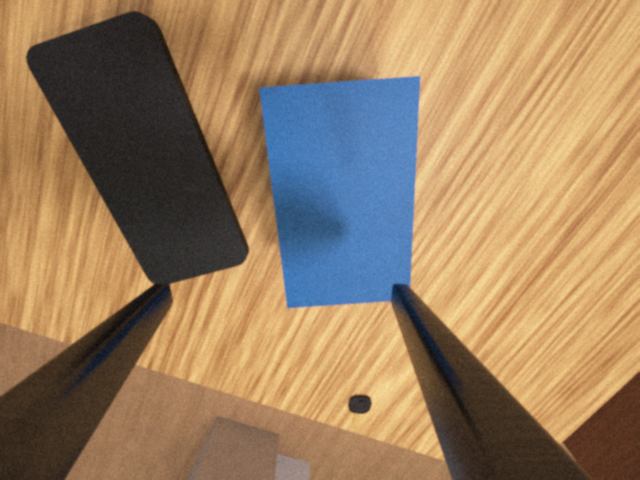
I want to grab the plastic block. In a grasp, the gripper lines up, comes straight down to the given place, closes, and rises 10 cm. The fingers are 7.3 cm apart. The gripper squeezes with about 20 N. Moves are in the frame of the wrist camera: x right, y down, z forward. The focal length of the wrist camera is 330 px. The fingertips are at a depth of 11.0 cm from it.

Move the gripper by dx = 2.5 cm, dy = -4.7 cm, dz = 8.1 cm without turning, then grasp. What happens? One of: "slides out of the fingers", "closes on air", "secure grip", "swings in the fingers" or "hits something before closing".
secure grip

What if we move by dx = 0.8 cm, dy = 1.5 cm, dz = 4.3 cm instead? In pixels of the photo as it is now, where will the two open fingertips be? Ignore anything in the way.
(230, 310) and (388, 310)

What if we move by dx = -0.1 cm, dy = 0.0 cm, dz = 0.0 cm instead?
(169, 293) and (389, 293)
